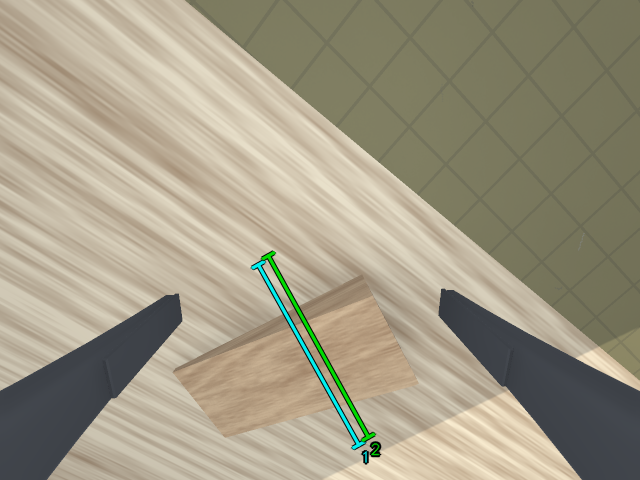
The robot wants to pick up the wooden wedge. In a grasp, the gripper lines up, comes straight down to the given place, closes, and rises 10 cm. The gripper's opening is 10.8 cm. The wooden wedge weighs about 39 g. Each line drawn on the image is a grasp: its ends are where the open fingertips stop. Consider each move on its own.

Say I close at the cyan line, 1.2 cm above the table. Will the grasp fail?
No

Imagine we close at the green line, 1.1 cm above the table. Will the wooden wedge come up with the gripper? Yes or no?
Yes

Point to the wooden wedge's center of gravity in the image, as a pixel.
[312, 358]
